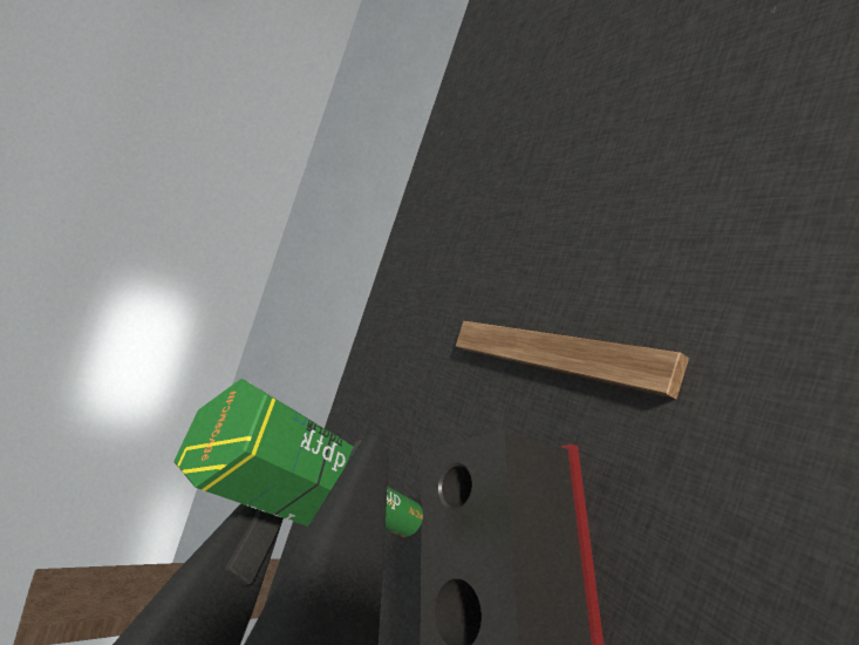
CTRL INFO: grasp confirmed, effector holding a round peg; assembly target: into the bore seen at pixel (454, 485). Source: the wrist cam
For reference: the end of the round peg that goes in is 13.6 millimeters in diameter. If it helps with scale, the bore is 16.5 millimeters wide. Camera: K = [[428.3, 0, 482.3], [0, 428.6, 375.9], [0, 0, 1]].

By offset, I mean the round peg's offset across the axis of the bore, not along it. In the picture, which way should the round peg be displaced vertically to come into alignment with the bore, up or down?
Up
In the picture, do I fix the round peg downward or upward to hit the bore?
Fix it upward in the picture.
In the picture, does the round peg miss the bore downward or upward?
It misses downward in the picture.
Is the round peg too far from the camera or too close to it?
Too far from the camera, by 9.3 mm.
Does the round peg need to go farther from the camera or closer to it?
Closer to the camera, by 9.3 mm.
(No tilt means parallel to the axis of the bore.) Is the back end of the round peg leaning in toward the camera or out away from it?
toward
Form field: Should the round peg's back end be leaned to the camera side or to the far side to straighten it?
The back end should be leaned 12.4° to the far side.
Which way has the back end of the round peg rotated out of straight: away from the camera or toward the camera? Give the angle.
Toward the camera, 12.4°
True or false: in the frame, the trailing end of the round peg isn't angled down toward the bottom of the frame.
True
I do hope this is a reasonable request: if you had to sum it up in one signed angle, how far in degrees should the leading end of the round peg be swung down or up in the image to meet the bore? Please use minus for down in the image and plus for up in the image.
+13.8°
